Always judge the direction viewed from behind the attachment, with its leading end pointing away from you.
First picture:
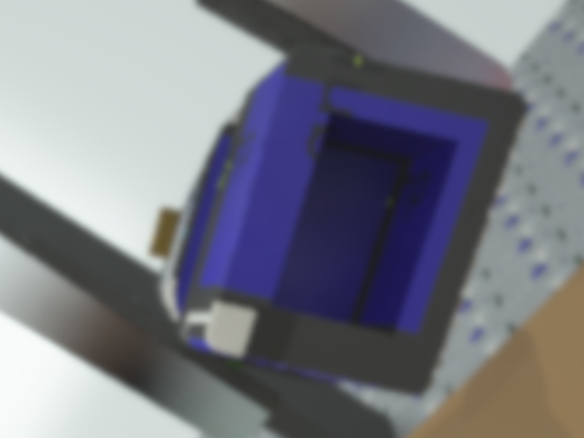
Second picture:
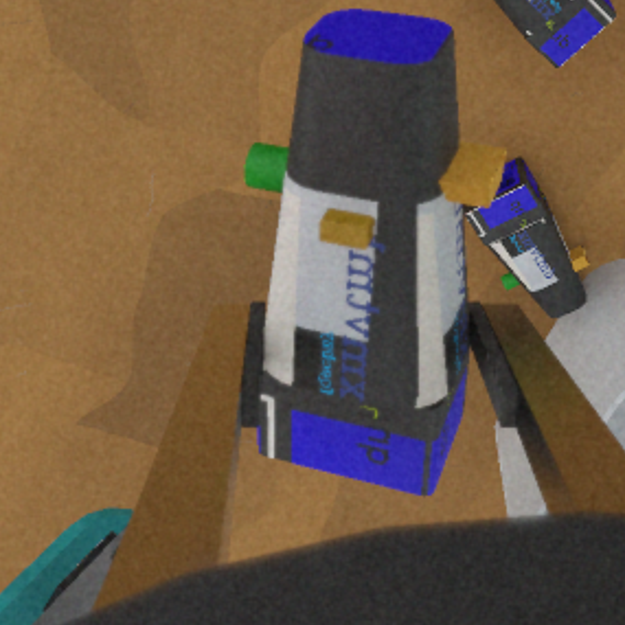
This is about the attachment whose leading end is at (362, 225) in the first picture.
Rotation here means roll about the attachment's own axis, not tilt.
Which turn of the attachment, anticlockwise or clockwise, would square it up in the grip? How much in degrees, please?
anticlockwise, 20°
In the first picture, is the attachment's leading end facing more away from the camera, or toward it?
toward
